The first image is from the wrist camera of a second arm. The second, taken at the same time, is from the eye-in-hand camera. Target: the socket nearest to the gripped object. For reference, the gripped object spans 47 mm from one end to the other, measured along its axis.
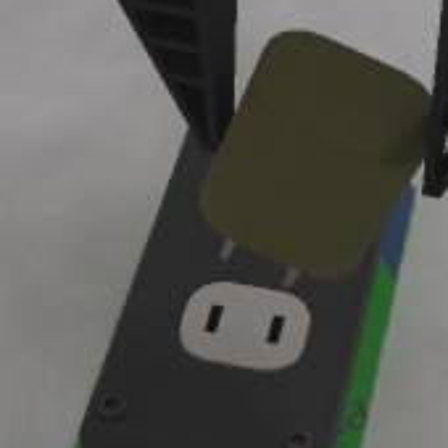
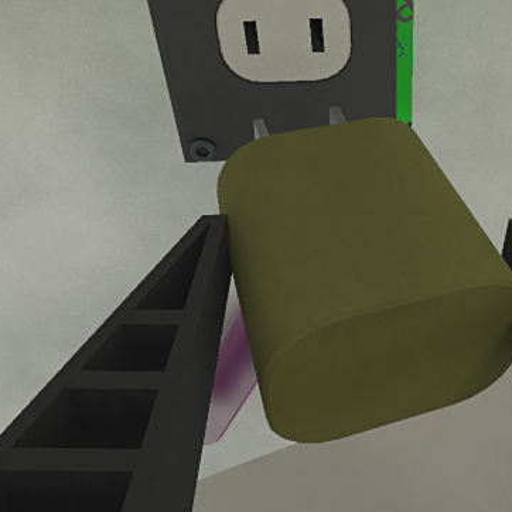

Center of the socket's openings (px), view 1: (244, 324)
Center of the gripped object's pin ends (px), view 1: (258, 261)
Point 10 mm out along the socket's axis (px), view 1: (244, 292)
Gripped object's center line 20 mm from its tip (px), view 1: (292, 198)
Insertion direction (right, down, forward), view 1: [0.03, 0.61, 0.80]
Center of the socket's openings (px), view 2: (284, 36)
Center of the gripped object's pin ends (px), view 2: (296, 127)
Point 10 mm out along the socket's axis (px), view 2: (279, 62)
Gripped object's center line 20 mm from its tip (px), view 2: (331, 205)
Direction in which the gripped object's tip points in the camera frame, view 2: [-0.31, -0.55, 0.78]
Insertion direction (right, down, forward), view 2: [0.00, -0.57, 0.82]
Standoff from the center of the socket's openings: 25.0 mm
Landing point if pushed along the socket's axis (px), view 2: (305, 54)
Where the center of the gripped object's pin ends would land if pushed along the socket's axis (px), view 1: (258, 343)

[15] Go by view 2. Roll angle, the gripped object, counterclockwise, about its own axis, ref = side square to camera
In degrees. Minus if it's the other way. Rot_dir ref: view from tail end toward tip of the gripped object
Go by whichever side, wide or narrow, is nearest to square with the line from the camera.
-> -18

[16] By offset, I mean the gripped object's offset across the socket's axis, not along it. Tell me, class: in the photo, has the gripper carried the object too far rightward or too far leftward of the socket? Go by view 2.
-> It has carried it too far rightward.

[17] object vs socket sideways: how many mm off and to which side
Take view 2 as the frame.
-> 4.6 mm, right

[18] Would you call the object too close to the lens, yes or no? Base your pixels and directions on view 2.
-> No

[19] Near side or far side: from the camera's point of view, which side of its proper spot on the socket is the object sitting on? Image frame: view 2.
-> Far side

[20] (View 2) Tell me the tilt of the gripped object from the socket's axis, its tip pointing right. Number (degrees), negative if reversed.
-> -18

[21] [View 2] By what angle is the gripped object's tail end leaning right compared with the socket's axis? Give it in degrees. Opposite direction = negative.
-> 18

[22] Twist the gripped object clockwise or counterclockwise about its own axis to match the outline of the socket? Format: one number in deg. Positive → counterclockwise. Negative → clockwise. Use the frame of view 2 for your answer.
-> 3

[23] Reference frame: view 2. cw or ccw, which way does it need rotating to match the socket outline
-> ccw
